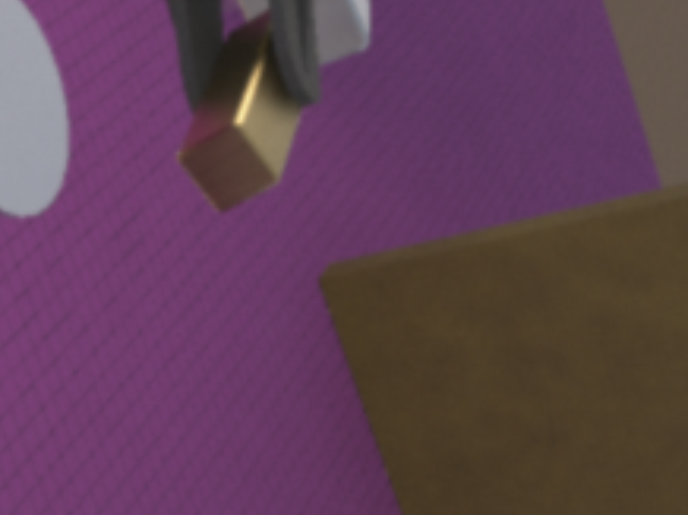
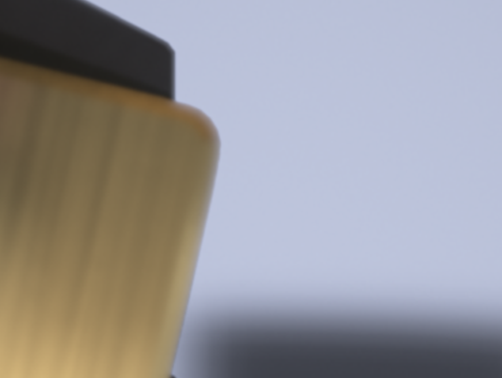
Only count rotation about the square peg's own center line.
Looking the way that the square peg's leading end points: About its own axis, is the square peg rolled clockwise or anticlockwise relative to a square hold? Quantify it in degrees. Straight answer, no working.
clockwise, 13°

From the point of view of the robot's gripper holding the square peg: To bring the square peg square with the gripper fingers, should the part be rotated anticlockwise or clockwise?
anticlockwise

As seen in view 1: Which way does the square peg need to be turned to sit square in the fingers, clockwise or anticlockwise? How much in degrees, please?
clockwise, 13°
